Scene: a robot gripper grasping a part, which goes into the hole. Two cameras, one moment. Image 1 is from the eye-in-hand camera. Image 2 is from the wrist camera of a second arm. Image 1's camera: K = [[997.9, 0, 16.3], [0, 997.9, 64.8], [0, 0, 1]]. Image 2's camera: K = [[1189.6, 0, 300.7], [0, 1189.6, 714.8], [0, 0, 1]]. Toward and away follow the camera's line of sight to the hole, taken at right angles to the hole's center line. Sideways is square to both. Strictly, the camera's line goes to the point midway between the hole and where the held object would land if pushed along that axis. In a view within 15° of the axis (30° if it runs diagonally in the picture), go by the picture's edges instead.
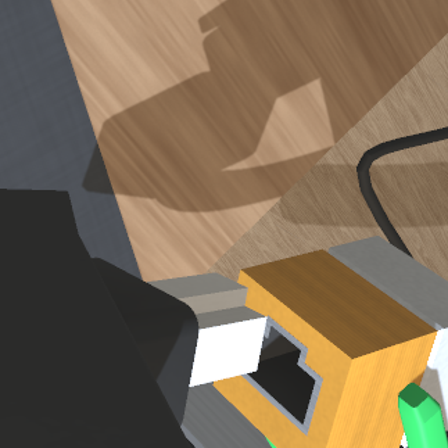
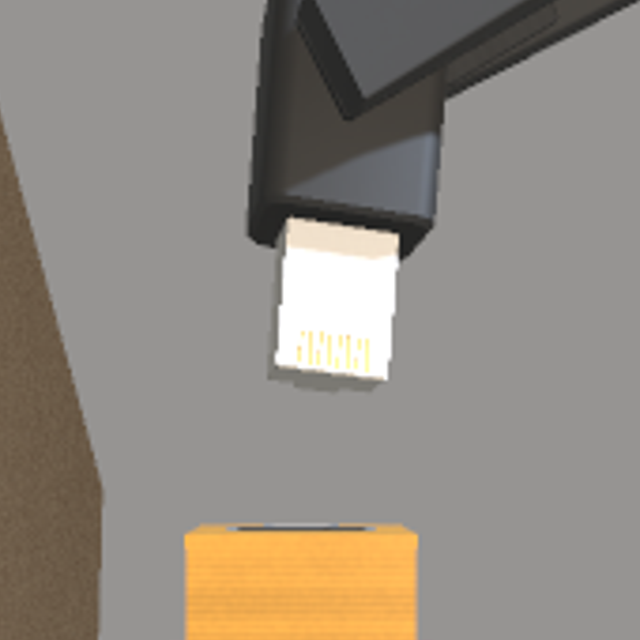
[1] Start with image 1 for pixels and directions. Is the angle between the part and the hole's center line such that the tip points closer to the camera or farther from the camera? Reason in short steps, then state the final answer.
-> If it were straight, the part would be seen about 52° from end-on
It's seen about 42° from end-on
Its rear end leans 52 - 42 = 10° closer to the camera, so its tip points farther from the camera
Answer: farther
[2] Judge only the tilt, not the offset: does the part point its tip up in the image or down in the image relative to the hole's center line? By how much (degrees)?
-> down, 3 degrees
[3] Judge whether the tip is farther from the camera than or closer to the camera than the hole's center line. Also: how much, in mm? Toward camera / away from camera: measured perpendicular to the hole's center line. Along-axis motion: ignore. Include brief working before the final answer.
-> Image 1: tip at (225, 323), hole at (276, 373)
Image 2: tip at (325, 380), hole at (301, 529)
Let g be the gap along the axis, d the offset away from image 1's camera, and s the offset downward in image 1
s ≈ -7.5 mm
In image 1 it looks 3.6 mm out along the axis: 0.76 g + 0.65 d + 0.02 s = 3.6
In image 2 it looks 15.4 mm out along the axis: 1.0 g - 0.04 d - 0.03 s = 15.4
Solving: g = 14.7 mm, d = -11.4 mm
Answer: closer, 11.4 mm
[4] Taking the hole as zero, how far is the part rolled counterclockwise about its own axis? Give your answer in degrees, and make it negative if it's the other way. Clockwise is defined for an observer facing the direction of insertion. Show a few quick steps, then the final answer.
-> Across its tip, its midline runs from (218, 358) to (231, 288)
Matched to the hole, that would run from (213, 354) to (236, 291)
So it's rolled about 11° counterclockwise
Answer: 11
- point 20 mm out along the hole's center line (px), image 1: (157, 411)
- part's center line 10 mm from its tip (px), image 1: (166, 334)
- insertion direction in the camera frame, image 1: [0.86, -0.08, 0.50]
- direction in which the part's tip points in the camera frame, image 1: [0.79, 0.03, 0.61]
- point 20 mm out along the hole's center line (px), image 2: (301, 311)
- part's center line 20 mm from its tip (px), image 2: (341, 186)
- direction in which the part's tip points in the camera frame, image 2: [-0.08, 1.00, 0.04]
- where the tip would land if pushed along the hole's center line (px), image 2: (325, 522)
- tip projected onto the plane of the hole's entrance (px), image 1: (313, 298)
